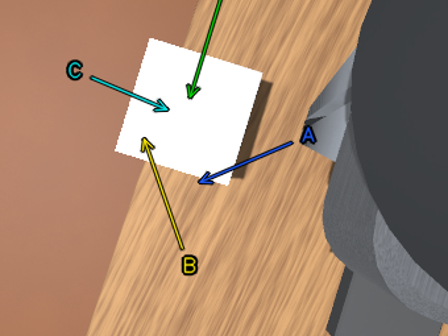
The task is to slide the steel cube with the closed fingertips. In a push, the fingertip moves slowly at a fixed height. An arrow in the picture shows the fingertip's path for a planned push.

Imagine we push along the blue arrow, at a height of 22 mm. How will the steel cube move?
It slides, and turns clockwise by about 30° (seen from above).
